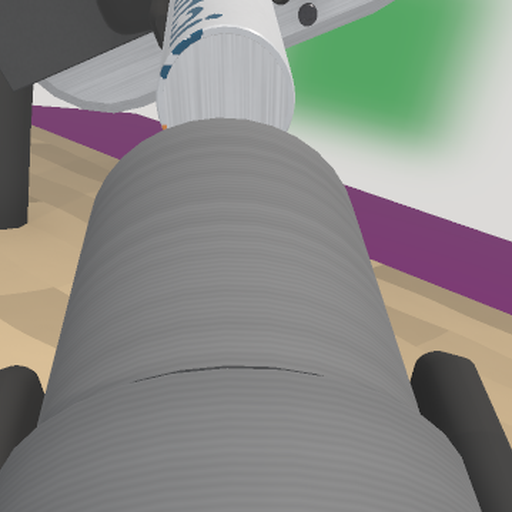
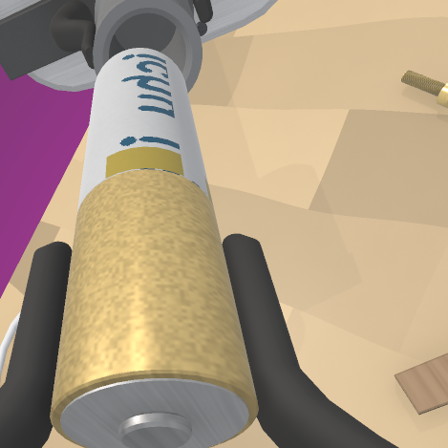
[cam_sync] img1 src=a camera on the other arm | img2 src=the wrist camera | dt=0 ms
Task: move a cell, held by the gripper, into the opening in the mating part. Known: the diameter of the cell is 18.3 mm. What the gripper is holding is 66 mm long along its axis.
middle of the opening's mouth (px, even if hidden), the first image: x=223, y=255
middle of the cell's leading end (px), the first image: x=225, y=105
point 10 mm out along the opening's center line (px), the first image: x=221, y=206
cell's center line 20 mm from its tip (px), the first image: x=222, y=54
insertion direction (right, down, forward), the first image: [0.03, 0.74, -0.67]
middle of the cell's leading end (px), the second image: x=140, y=97
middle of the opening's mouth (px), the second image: x=147, y=59
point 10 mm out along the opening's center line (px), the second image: x=149, y=76
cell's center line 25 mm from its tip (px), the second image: x=143, y=169
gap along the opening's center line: 28.8 mm
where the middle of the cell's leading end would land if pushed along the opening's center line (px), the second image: x=138, y=45
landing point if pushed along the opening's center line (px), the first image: x=232, y=219

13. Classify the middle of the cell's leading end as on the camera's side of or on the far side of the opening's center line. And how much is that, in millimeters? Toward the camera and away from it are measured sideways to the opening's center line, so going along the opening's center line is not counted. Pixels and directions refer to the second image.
3.5 mm to the camera's side

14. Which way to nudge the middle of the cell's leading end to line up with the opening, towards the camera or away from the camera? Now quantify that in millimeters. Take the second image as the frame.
3.5 mm away
